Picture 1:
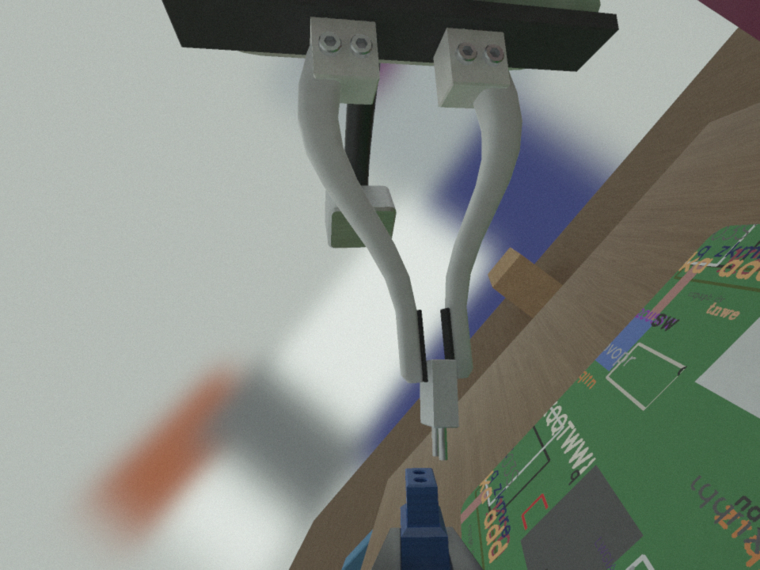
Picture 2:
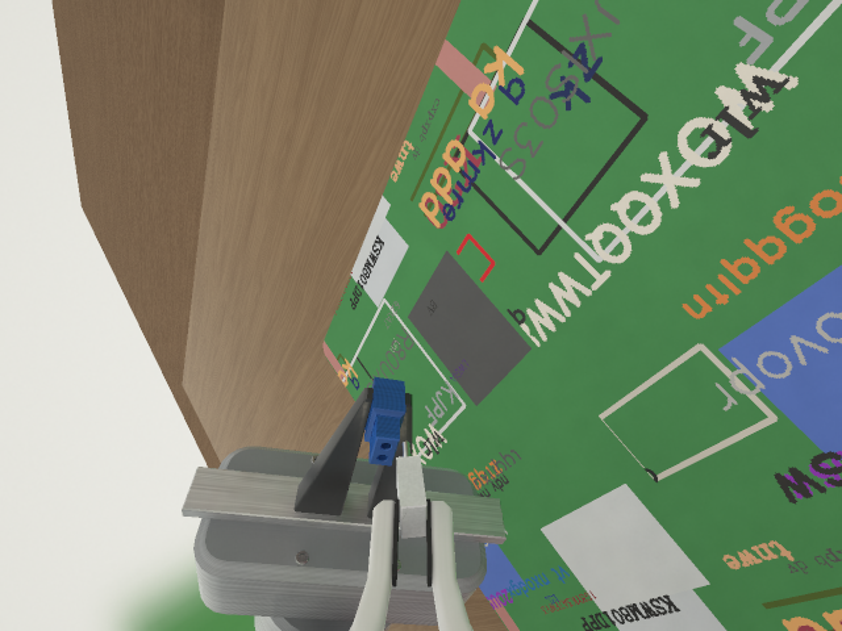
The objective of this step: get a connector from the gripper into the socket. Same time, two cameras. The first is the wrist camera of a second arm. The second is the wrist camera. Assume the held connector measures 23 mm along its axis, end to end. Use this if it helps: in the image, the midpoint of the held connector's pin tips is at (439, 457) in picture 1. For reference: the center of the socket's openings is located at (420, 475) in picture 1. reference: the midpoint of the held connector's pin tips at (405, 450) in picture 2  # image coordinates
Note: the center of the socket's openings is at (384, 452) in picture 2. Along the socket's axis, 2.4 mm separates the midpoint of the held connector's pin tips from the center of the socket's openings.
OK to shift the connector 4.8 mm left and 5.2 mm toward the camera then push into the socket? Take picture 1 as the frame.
Not yet. Swing the connector's back end 6 degrees toward the camera, pivoting on its tip. Roll it 13 degrees clockwise, as seen from its back end. Then make that move, and guide it straight in.
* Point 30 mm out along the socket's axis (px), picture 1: (414, 343)
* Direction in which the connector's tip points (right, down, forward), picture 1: [0.00, 0.97, -0.25]
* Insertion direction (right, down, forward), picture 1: [0.03, 0.99, -0.14]
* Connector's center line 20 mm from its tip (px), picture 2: (412, 512)
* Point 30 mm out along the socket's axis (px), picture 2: (382, 557)
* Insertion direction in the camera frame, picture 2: [-0.05, -0.58, 0.81]
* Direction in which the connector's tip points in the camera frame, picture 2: [-0.10, -0.50, 0.86]
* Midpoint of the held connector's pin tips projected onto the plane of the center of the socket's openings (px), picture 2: (405, 443)
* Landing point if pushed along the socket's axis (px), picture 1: (440, 468)

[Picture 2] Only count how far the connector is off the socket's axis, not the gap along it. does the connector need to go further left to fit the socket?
yes

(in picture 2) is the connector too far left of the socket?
no
